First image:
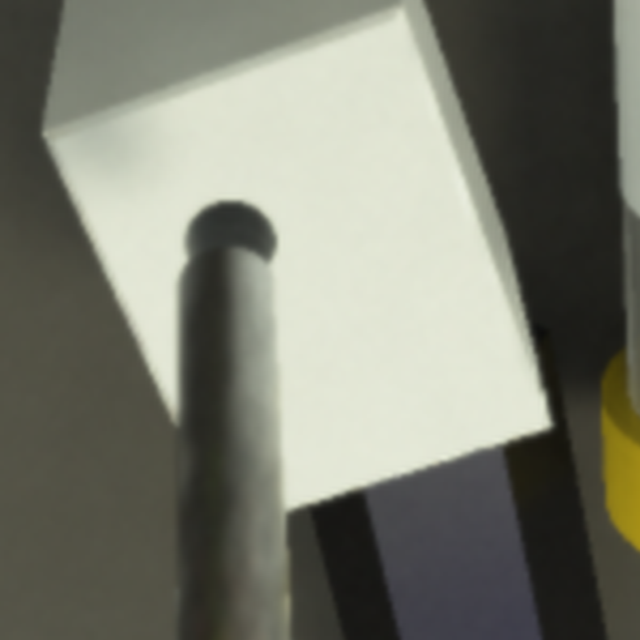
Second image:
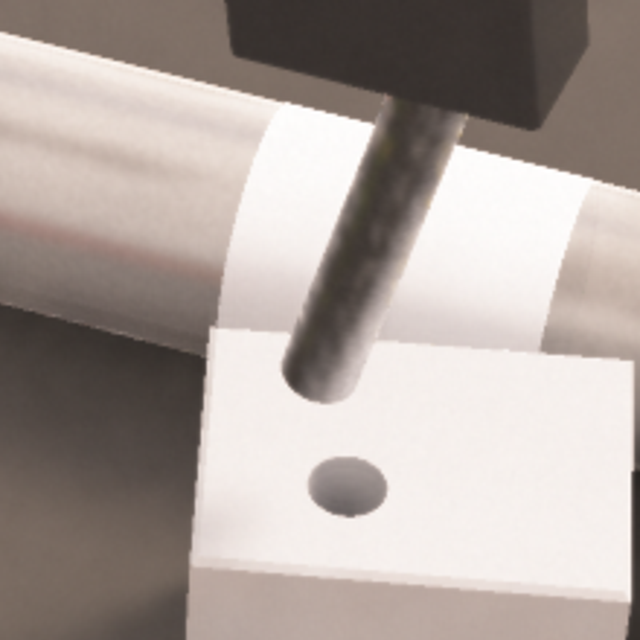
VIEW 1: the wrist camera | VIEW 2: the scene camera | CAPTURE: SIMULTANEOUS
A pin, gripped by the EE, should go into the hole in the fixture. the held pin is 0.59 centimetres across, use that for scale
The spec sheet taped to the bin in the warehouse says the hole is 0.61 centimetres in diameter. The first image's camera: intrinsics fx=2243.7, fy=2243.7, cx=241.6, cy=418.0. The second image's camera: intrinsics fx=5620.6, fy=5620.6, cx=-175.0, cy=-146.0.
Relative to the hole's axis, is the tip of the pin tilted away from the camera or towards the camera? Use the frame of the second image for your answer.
away

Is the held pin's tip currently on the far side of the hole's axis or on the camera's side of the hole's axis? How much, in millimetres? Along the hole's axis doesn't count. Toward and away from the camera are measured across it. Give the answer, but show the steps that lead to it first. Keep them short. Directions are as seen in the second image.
The second image: tip at (317, 375), hole at (347, 486)
The first image: tip at (226, 280), hole at (230, 242)
Let g be the gap along the axis, d the offset away from the second image's camera, and s the offset to the right in the second image
s ≈ -2.9 mm
In the second image it looks 8.0 mm out along the axis: 0.66 g + 0.75 d = 8.0
In the first image it looks -0.3 mm across the axis (right is positive): 0.94 d + 0.33 s = -0.3
Solving: g = 11.3 mm, d = 0.7 mm
Answer: 0.7 mm to the far side
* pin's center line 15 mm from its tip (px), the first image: (229, 449)
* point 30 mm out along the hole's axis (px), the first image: (231, 488)
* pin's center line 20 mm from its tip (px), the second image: (385, 209)
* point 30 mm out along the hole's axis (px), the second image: (371, 211)
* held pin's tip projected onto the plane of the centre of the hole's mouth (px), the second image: (309, 475)
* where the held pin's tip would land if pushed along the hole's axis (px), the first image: (226, 201)
